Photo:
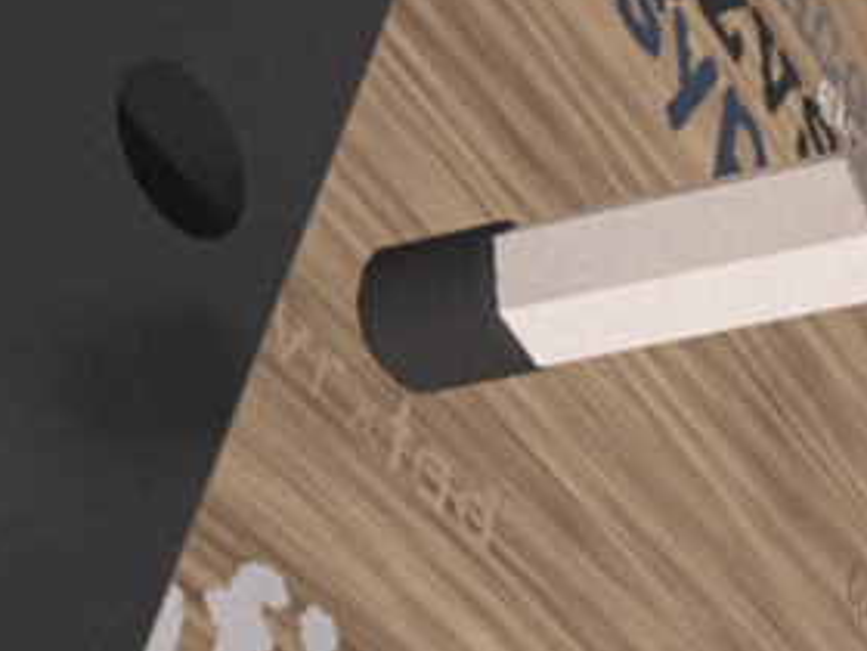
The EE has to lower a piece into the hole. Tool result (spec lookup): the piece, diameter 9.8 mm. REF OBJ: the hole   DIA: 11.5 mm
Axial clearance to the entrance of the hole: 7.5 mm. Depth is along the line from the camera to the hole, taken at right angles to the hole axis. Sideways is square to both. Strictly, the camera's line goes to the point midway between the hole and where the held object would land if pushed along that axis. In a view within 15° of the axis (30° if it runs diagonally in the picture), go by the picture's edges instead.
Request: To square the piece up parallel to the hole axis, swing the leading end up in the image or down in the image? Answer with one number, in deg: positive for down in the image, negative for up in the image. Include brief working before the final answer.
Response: Leading end at (394, 323)
30 mm back along its center line: (789, 239)
If it were straight, that would be at (788, 222)
The difference has a component of 16.3 px down in the image
At about 16.7 px/mm, that's 16.3 / 16.7 = 1.0 mm
Its back end leans asin(1.0 / 30) = 2° that way, so its leading end points up in the image
Final answer: 2
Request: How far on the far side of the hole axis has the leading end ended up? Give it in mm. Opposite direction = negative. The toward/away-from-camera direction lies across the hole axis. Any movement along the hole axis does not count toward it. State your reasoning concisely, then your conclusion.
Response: Leading end at (394, 323), hole at (183, 150)
Gap along the axis ≈ 7.5 mm
Pushed straight in, it lands at (304, 346)
Its miss has a component of 42.8 px away from the camera
Scale that way ≈ 9.13 px/mm
Offset = 42.8 / 9.13 = 4.7 mm
Final answer: 4.7
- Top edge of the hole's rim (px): (147, 58)
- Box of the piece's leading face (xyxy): [356, 264, 430, 381]
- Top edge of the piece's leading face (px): (375, 265)
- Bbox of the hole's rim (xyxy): [116, 58, 245, 240]
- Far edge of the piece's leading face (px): (425, 312)
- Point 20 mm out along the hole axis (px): (441, 72)
